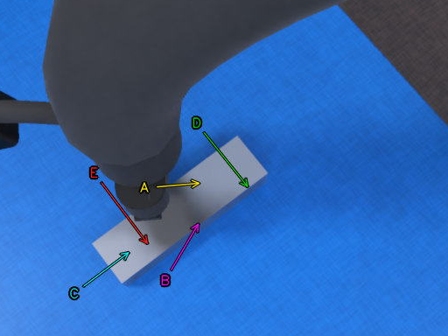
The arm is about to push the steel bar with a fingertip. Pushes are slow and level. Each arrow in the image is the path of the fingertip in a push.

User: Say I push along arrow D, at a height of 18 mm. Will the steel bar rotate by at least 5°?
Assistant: Yes
